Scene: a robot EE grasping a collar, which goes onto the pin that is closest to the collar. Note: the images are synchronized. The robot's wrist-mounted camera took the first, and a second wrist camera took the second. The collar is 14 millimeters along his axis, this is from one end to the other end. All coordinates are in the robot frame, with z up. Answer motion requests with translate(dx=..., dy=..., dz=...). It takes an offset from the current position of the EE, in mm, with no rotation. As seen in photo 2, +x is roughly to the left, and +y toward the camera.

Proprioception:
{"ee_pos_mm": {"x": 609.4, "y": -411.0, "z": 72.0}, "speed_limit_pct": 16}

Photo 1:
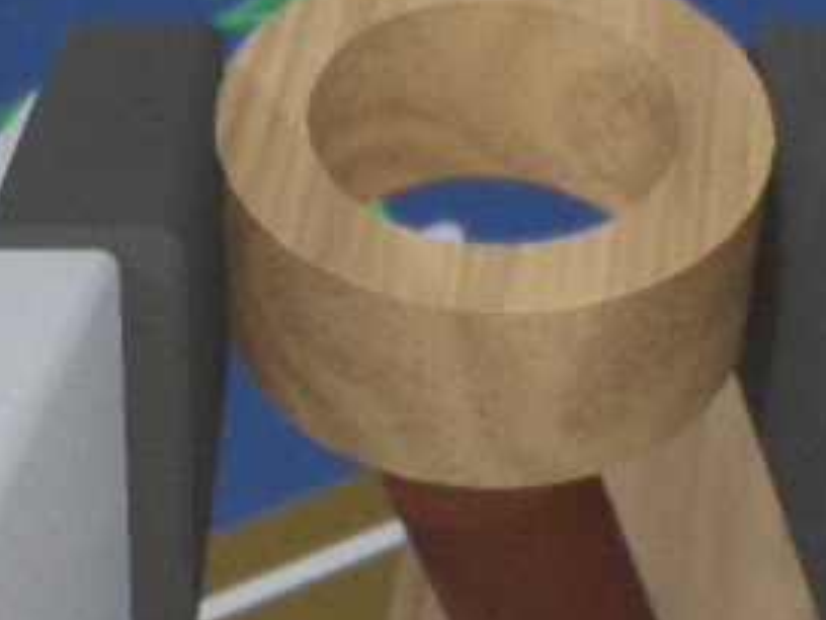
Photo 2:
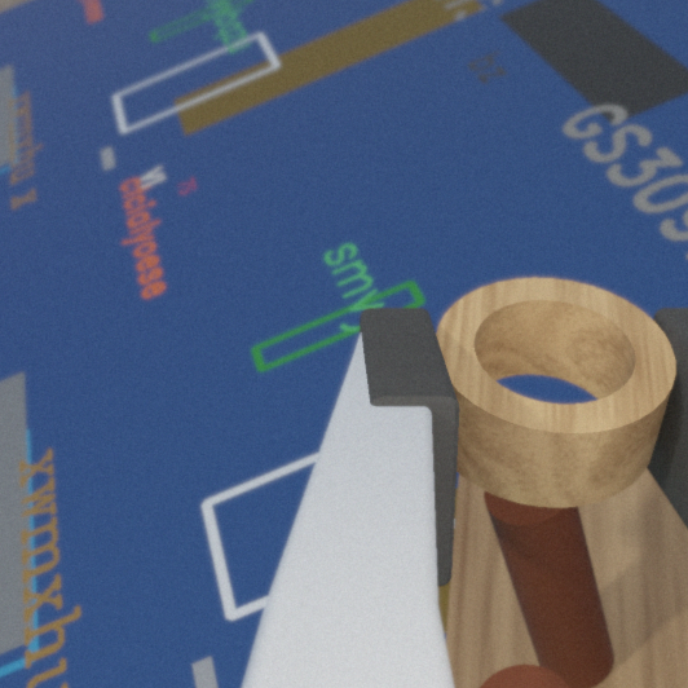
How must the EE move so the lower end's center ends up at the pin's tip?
translate(dx=4.3, dy=-0.3, dz=-13.8)
